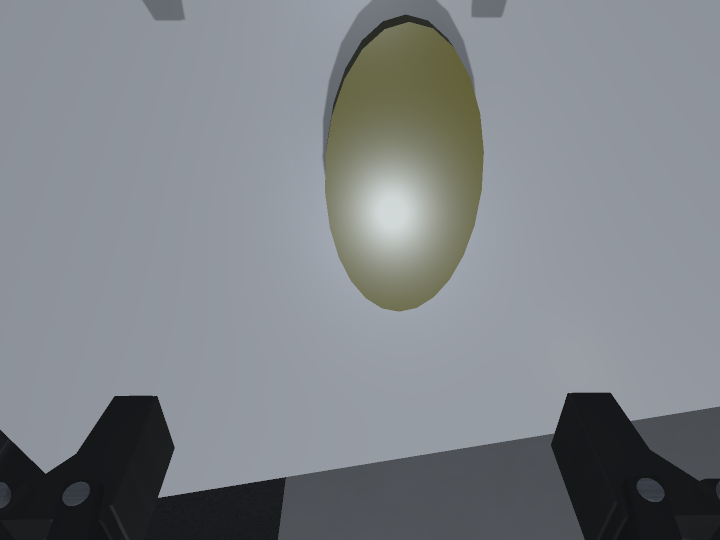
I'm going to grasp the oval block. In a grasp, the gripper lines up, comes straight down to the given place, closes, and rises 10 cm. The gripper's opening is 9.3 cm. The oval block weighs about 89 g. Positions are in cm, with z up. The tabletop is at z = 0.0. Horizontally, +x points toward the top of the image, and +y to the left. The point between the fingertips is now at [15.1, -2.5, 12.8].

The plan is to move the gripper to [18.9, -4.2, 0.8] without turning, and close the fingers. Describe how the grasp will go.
It's held firmly, and lifts cleanly.

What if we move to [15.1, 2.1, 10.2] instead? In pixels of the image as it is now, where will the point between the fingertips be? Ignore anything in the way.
[197, 346]

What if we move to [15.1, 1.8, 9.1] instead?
[216, 319]

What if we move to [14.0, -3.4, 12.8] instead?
[397, 450]

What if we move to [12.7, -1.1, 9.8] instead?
[315, 394]

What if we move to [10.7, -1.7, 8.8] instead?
[337, 410]

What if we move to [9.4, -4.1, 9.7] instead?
[406, 455]

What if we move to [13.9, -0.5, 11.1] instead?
[289, 398]
